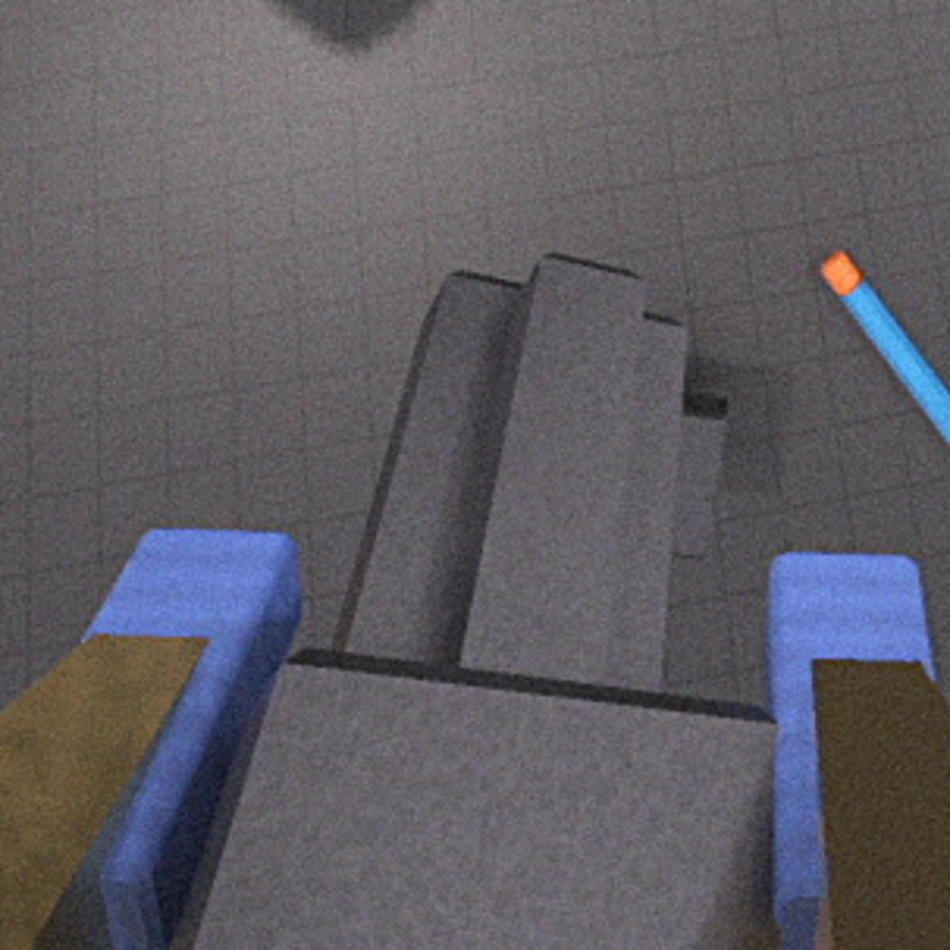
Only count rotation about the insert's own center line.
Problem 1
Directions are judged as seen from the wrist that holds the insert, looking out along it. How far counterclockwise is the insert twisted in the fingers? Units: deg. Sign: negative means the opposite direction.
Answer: -20
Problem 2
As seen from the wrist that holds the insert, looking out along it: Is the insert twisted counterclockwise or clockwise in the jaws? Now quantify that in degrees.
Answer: clockwise, 20°
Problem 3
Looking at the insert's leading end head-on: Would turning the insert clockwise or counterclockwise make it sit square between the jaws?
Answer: clockwise
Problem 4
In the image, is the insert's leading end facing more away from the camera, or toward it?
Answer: away
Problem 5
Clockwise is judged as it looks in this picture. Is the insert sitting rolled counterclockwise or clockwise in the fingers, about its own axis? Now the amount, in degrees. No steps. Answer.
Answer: clockwise, 20°
